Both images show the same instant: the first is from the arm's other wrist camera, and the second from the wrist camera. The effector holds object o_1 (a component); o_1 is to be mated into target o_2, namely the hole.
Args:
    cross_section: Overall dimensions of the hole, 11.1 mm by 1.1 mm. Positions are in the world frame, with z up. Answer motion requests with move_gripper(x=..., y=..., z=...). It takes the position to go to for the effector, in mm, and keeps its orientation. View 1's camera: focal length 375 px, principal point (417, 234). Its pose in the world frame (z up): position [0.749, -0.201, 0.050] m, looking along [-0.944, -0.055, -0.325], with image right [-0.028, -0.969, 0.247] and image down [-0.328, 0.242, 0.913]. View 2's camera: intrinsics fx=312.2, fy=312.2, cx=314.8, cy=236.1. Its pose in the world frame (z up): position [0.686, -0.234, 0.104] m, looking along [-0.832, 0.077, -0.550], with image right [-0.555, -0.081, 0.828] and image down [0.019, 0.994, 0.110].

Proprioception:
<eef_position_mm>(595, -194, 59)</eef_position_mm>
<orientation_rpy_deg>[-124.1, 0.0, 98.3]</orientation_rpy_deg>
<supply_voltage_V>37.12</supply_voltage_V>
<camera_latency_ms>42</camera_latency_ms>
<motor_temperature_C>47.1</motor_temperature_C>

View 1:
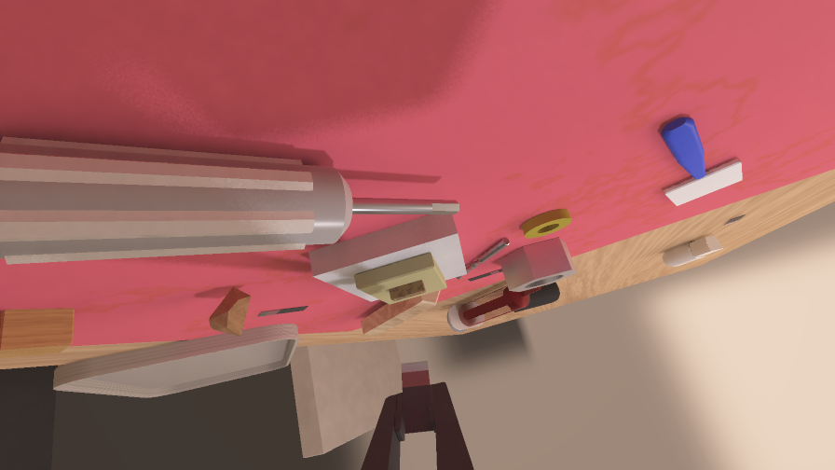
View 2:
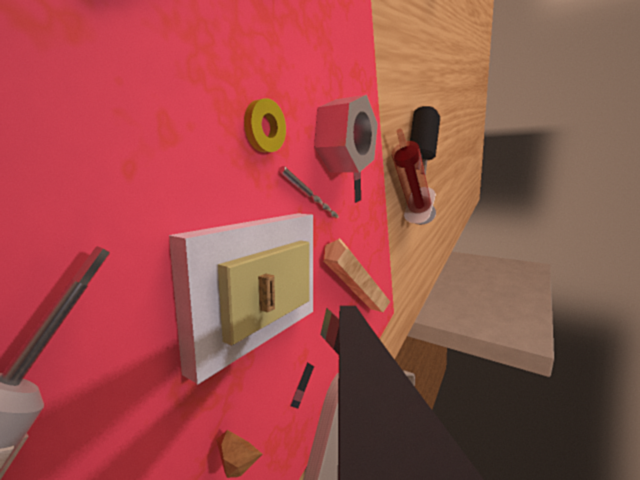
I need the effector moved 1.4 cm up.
move_gripper(x=595, y=-194, z=73)
